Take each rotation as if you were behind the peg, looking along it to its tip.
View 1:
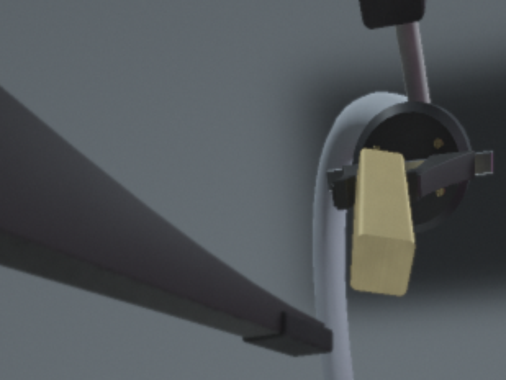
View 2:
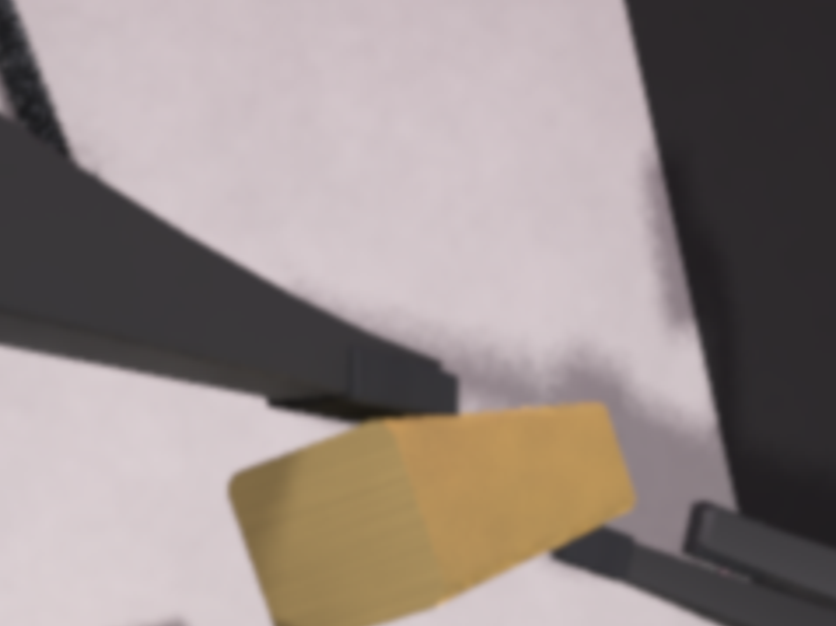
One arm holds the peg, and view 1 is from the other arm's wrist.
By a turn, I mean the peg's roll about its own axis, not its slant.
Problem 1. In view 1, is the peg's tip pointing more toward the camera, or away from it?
toward

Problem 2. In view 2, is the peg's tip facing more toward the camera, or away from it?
away

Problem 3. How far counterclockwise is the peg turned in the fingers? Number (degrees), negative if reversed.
+17
